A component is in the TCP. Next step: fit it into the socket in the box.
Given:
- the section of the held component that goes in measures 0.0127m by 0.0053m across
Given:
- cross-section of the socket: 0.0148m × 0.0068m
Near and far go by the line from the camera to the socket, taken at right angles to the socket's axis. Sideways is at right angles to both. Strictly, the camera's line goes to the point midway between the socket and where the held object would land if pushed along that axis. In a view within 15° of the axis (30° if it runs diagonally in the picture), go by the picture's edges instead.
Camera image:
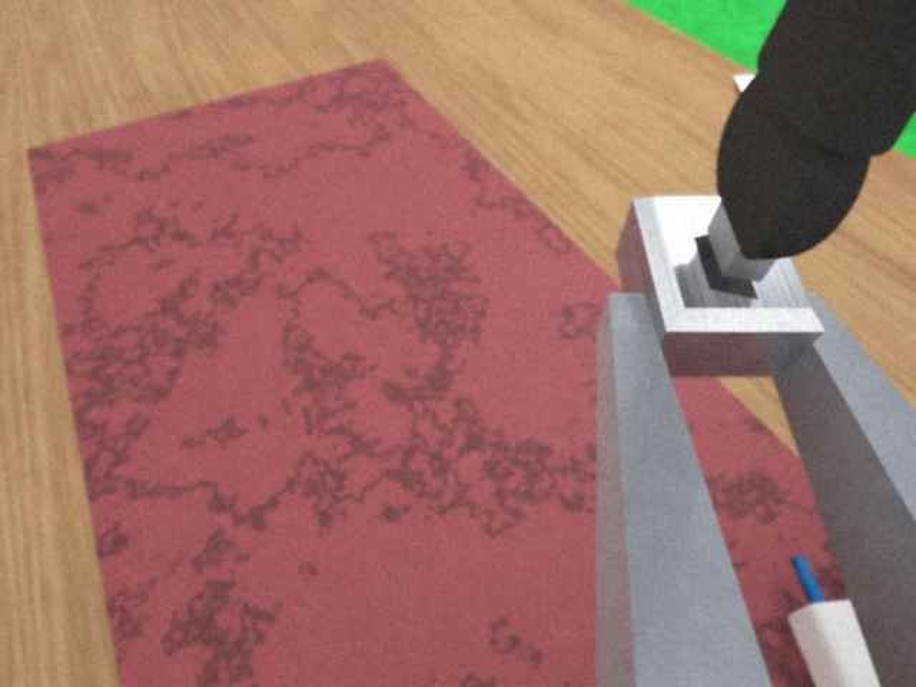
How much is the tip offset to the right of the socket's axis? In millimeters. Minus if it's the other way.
+0.2
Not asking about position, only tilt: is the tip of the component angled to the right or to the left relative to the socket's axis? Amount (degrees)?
right, 1 degree
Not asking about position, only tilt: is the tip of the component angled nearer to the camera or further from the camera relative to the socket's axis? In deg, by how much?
further, 2 degrees
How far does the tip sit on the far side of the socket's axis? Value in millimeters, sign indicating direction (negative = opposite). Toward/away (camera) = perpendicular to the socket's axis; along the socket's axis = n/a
+1.7
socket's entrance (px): (722, 262)
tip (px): (730, 252)
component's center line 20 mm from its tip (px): (792, 144)
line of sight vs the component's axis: 47 degrees
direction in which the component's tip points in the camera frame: [0.02, 0.54, 0.84]
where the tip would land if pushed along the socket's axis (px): (727, 256)
